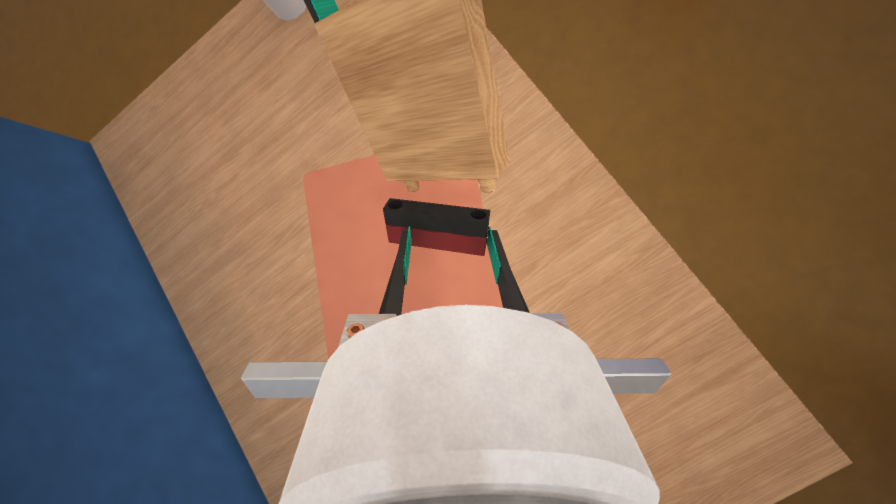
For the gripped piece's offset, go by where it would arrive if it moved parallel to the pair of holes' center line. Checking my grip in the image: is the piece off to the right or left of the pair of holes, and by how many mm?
Right, 6 mm
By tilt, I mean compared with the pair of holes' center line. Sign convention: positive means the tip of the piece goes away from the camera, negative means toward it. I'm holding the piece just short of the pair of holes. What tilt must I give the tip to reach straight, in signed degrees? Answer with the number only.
4
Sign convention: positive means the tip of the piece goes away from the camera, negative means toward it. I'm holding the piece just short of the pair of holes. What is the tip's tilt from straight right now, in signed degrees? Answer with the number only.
-4
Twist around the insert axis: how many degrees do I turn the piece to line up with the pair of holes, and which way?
17°, counterclockwise
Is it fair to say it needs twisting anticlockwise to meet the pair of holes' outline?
Yes
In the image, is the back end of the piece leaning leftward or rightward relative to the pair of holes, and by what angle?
Leftward, 17°
